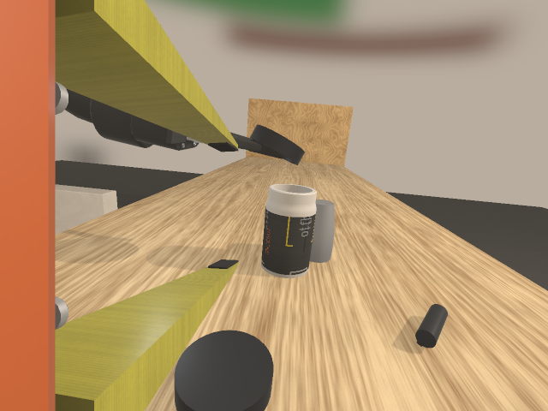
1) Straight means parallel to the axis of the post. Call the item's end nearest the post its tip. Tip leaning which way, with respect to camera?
Toward the camera.
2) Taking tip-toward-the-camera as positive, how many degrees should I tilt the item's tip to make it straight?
-9 degrees
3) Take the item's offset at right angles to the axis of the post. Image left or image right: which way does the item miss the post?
Image left
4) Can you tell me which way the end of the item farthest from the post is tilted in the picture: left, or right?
Right
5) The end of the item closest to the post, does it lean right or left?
It leans left.
